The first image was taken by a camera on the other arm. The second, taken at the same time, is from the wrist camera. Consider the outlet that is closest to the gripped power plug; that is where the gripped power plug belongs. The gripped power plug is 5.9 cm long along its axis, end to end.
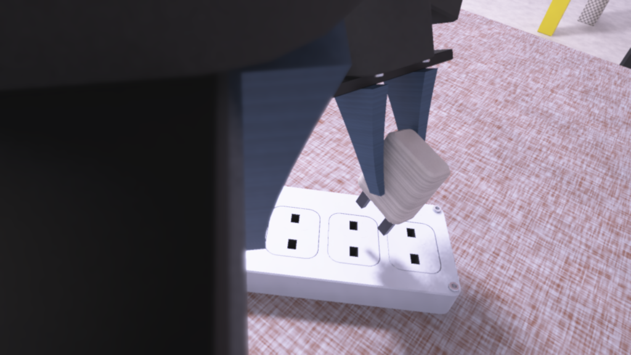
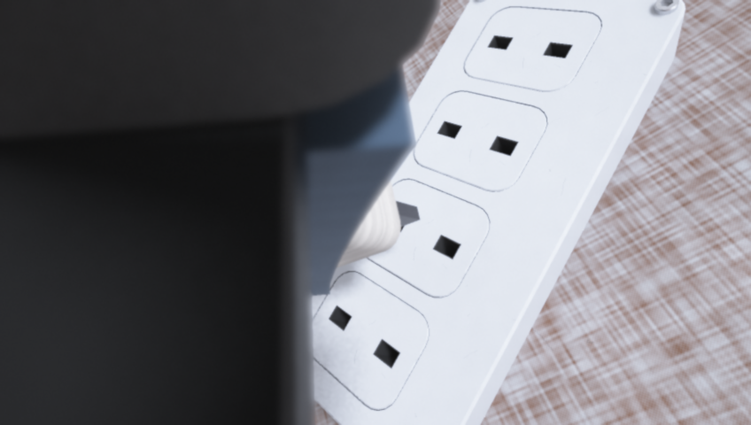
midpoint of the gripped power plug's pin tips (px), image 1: (370, 217)
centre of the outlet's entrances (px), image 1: (353, 238)
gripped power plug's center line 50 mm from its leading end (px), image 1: (412, 162)
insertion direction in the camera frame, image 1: [-0.12, 0.73, 0.67]
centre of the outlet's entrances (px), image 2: (420, 233)
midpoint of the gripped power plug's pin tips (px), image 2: (379, 228)
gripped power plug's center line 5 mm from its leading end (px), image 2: (369, 227)
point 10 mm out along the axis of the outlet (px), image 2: (409, 223)
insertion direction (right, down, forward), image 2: [0.46, 0.36, 0.81]
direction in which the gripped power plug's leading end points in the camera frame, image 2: [0.58, 0.12, 0.81]
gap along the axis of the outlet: 22.2 mm
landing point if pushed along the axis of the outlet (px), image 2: (408, 249)
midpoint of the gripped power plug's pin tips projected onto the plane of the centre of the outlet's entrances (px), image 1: (363, 240)
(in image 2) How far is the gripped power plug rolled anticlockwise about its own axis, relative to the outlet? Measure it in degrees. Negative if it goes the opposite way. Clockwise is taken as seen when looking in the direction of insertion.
+40.9
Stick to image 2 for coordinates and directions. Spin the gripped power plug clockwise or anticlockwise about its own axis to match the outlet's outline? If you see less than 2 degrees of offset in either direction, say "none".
clockwise
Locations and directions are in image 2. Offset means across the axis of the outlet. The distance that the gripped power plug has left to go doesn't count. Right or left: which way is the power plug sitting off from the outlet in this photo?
left
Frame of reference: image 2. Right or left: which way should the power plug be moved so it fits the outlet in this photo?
right
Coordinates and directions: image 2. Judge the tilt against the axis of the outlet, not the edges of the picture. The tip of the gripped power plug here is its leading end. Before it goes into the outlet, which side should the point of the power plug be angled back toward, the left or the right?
It should be angled back toward the left.
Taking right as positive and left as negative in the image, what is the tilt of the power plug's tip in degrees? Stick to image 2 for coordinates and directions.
8.6°
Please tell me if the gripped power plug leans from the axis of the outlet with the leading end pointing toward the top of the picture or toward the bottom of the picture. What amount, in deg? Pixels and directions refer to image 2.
up, 12.2 degrees
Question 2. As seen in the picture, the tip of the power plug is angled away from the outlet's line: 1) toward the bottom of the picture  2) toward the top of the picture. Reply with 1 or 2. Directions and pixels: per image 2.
2
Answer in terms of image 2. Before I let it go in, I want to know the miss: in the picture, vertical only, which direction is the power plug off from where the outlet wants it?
Down
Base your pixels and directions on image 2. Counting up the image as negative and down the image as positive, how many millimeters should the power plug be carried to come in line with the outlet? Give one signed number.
-5.1 mm
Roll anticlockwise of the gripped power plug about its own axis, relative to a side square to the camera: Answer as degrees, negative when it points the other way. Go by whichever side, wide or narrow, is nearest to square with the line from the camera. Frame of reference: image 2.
+25.2
